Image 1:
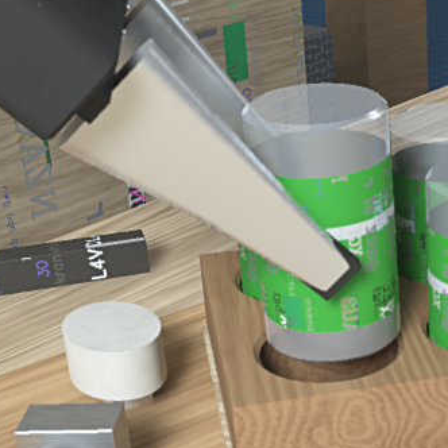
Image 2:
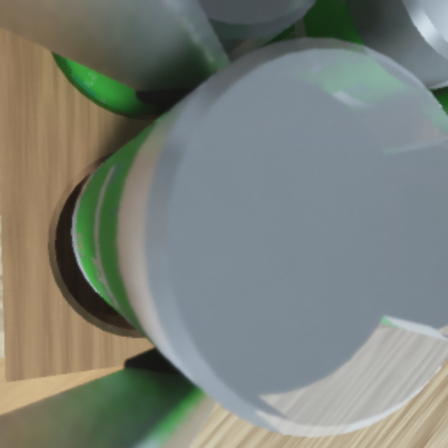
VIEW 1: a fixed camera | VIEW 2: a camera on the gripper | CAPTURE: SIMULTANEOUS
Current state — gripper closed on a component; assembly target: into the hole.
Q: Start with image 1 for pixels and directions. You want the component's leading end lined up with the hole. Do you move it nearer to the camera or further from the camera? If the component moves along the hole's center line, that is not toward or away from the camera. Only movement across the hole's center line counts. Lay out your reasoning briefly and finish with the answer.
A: Image 1: leading end at (334, 332), hole at (329, 345)
Image 2: leading end at (160, 229), hole at (148, 242)
Let g be the gap along the axis, d the offset away from image 1's camera, and s the offset to the right in image 1
s ≈ 2.2 mm
In image 1 it looks 4.5 mm out along the axis: 0.88 g + 0.47 d = 4.5
In image 2 it looks -4.1 mm across the axis (down is positive): -1.0 d - 0.01 s = -4.1
Solving: g = 2.9 mm, d = 4.1 mm
=> nearer

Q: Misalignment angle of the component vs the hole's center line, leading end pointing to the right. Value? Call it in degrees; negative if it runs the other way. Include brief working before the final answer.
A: Leading end at (334, 332)
50 mm back along its center line: (323, 210)
If it were straight, that would be at (326, 209)
The difference has a component of 3.0 px to the left
At about 2.81 px/mm, that's 3.0 / 2.81 = 1.1 mm
Its tail end leans asin(1.1 / 50) = 1° that way, so its leading end points to the right
=> 1

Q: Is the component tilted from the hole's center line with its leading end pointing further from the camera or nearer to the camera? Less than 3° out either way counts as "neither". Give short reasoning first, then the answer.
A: Leading end at (334, 332)
50 mm back along its center line: (323, 210)
If it were straight, that would be at (326, 209)
The difference has a component of 0.3 px nearer to the camera
At about 1.05 px/mm, that's 0.3 / 1.05 = 0.3 mm
Its tail end leans asin(0.3 / 50) = 0° that way
=> neither
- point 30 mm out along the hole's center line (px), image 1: (324, 272)
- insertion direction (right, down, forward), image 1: [0.00, 0.90, 0.44]
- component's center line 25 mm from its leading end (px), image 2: (186, 230)
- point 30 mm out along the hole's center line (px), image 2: (180, 246)
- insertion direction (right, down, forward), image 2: [-0.40, 0.01, 0.92]
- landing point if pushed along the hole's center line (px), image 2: (157, 229)
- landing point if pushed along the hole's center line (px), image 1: (334, 339)

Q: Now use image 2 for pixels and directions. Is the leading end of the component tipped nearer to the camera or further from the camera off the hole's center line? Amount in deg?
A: 1° further

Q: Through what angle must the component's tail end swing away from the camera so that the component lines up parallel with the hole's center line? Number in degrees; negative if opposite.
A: 1

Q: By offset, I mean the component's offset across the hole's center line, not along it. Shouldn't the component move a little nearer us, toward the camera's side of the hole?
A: Yes

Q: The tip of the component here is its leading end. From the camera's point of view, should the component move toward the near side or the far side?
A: Toward the near side.
